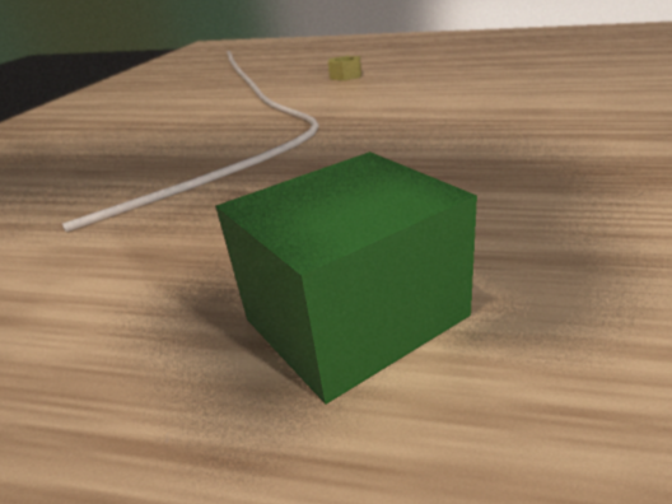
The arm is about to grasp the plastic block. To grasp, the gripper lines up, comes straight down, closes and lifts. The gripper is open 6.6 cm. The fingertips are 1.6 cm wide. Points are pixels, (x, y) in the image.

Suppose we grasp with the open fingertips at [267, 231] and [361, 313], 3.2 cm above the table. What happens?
It's held firmly, and lifts cleanly.
